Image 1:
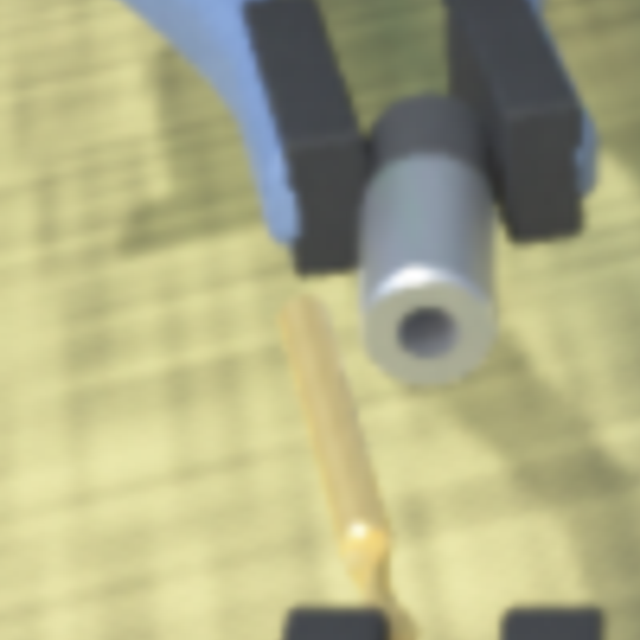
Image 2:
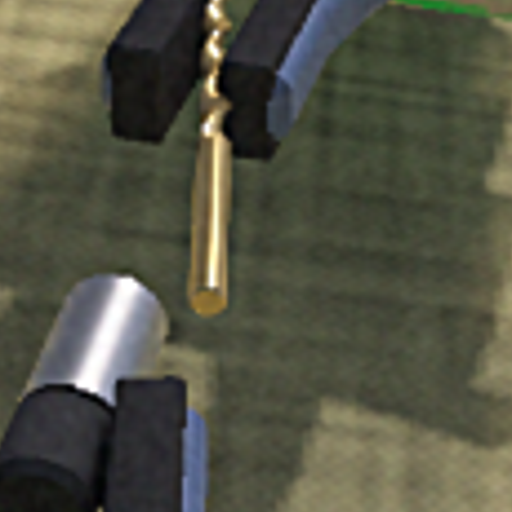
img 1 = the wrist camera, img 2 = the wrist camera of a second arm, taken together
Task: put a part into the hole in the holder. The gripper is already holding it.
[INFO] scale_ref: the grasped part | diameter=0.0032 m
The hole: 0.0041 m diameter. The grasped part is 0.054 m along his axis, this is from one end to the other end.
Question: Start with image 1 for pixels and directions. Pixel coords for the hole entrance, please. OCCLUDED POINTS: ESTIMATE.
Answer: (427, 332)

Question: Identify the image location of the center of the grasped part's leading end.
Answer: (302, 313)

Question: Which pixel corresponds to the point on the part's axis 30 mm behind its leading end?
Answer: (385, 611)

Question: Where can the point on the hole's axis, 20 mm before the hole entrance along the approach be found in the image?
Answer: (427, 527)

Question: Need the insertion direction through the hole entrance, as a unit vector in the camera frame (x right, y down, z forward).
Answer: [-0.08, -0.49, 0.87]

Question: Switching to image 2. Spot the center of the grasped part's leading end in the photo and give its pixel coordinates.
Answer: (207, 303)

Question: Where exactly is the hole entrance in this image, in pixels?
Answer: (116, 315)

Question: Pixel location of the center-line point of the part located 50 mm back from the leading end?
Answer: (217, 14)

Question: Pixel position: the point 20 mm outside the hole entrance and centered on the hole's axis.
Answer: (170, 185)

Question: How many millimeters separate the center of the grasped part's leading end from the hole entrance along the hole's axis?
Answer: 0.4 mm

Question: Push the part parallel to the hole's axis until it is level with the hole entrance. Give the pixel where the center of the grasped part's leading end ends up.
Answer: (206, 305)

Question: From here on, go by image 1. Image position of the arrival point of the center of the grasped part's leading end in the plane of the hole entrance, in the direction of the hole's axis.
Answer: (302, 310)

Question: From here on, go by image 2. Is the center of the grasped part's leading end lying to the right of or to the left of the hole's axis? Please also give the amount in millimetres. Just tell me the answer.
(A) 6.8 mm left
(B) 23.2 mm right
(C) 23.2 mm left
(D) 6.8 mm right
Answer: D

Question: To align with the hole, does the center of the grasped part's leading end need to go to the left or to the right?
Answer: Left

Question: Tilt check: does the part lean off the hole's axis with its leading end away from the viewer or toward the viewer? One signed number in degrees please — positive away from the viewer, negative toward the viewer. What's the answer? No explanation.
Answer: -4

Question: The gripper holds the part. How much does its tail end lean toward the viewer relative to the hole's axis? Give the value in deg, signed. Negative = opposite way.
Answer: -4

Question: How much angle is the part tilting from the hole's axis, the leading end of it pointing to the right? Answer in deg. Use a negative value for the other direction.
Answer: 10

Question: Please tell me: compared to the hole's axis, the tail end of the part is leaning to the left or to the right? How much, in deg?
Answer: Left, 10 deg

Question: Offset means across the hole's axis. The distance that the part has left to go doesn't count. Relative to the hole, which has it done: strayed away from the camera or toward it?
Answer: toward

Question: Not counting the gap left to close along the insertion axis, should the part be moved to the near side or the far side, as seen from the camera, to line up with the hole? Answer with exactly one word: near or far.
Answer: far
